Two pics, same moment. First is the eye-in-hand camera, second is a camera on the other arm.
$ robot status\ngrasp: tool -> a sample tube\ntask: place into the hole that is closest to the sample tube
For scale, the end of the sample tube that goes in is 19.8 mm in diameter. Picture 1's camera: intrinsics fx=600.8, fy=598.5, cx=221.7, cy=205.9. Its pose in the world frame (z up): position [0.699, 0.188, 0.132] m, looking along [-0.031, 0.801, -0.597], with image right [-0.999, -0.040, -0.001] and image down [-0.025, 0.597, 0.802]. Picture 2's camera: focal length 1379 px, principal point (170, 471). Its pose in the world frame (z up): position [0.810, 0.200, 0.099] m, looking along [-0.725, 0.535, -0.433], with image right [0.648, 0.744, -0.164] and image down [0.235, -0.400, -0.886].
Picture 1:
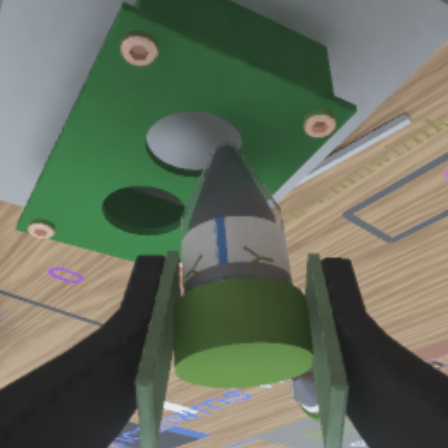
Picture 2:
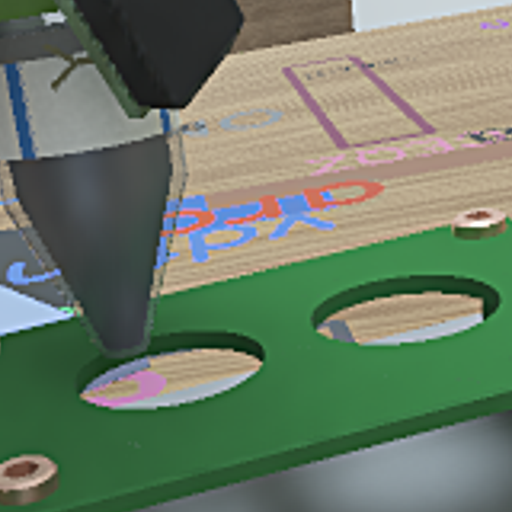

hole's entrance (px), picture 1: (194, 146)
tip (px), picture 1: (225, 148)
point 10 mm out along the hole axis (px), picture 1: (192, 183)
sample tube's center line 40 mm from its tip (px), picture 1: (241, 327)
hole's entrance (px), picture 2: (169, 367)
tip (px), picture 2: (124, 351)
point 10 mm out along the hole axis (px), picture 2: (153, 278)
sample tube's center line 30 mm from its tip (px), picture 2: (73, 70)
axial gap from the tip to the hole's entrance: 1 mm
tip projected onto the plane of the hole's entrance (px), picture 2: (126, 358)
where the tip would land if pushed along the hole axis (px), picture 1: (225, 145)

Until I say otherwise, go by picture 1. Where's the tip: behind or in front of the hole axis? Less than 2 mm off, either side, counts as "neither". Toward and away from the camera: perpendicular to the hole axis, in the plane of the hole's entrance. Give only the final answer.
neither

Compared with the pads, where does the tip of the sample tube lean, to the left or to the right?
left

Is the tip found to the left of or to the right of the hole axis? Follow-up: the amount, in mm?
right, 7 mm

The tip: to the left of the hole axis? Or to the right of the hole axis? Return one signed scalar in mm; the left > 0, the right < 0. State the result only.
-7

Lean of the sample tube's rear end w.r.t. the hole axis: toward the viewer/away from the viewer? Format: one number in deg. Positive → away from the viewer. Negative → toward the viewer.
4

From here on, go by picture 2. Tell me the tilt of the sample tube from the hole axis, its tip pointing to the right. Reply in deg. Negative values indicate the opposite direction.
-1
